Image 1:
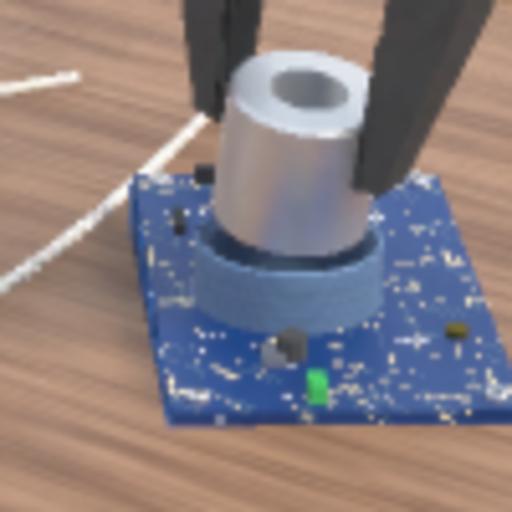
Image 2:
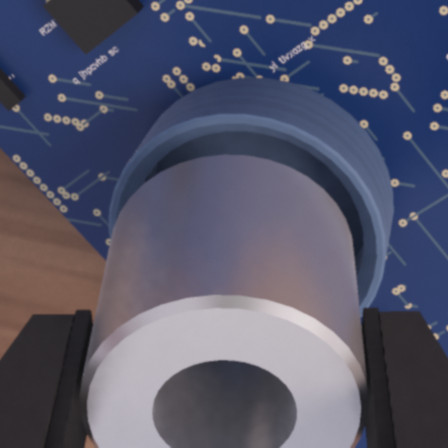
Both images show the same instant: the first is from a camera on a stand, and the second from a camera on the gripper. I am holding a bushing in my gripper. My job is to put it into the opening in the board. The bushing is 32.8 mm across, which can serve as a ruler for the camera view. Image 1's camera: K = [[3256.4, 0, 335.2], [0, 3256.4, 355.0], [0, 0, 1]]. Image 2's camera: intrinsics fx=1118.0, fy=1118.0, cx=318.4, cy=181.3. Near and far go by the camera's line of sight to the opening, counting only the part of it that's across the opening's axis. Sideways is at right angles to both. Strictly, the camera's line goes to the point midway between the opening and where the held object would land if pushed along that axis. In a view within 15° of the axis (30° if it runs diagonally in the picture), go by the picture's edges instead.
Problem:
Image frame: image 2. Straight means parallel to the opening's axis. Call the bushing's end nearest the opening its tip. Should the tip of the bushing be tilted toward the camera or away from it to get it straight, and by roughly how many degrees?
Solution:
Away from the camera, 1.9°
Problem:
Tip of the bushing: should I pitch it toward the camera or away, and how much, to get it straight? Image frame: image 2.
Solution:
Away, 1.9°
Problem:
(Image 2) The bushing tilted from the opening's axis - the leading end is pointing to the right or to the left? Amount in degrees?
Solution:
11.5 degrees left
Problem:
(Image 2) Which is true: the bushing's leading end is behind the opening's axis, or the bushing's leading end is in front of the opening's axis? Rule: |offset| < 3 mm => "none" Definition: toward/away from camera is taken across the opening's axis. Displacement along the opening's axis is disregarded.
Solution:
none
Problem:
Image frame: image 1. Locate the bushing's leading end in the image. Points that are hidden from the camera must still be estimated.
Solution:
(290, 211)
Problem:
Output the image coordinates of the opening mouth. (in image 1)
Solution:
(289, 237)
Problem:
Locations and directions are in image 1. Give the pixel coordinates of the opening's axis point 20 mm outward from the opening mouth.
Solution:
(293, 147)
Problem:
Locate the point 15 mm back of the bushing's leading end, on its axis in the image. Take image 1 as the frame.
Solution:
(299, 150)
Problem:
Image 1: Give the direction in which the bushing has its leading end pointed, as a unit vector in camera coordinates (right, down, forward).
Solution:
[-0.14, 0.81, 0.57]
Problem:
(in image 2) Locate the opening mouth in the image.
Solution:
(244, 244)
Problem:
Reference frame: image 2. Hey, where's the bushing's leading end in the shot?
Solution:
(232, 258)
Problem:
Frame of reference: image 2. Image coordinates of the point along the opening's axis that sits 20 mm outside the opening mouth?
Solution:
(212, 325)
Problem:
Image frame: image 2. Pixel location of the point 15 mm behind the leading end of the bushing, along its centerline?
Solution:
(229, 330)
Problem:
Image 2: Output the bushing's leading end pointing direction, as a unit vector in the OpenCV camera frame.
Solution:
[-0.04, -0.54, 0.84]
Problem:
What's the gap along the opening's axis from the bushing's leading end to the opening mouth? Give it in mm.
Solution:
5.2 mm
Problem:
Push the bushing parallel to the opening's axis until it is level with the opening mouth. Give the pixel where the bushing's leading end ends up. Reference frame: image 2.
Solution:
(240, 239)
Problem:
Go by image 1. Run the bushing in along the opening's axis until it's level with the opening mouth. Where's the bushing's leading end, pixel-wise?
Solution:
(289, 235)
